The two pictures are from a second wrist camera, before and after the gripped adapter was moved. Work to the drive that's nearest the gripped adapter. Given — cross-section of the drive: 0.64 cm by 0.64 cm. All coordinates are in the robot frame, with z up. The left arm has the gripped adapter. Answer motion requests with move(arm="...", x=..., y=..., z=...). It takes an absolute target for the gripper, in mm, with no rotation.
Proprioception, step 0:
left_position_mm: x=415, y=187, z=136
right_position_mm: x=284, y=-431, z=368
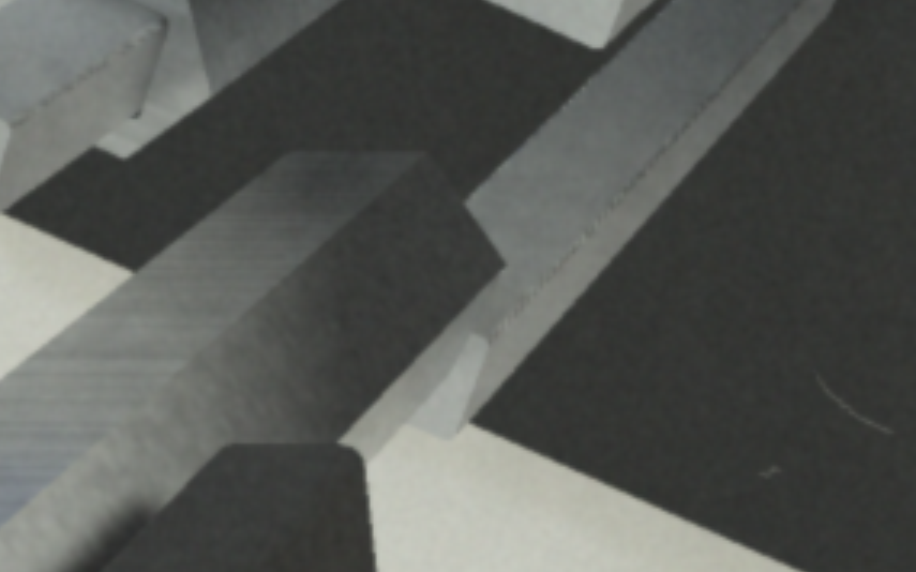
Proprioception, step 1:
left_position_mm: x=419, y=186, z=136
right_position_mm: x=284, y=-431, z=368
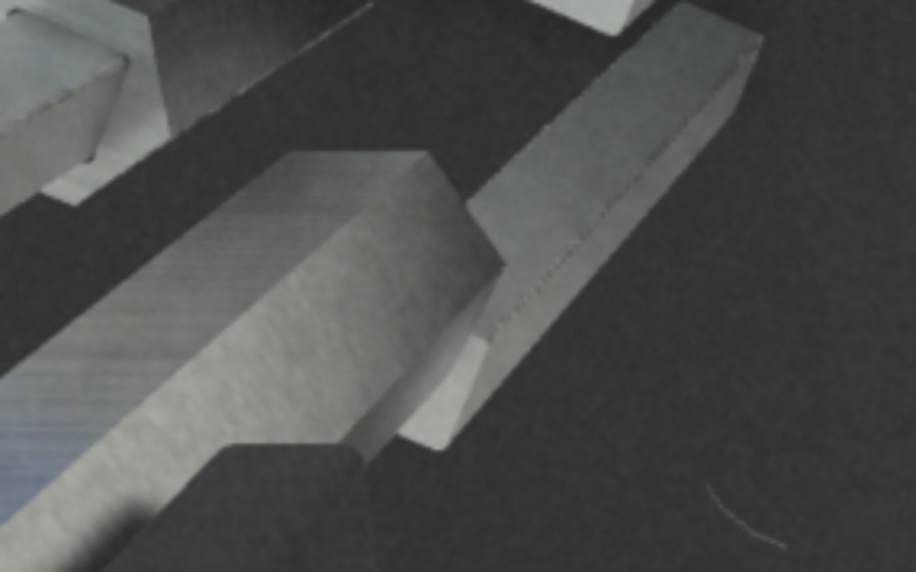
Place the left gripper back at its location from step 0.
move(arm="left", x=415, y=187, z=136)

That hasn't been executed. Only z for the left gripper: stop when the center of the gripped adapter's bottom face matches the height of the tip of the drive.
move(arm="left", x=419, y=186, z=135)
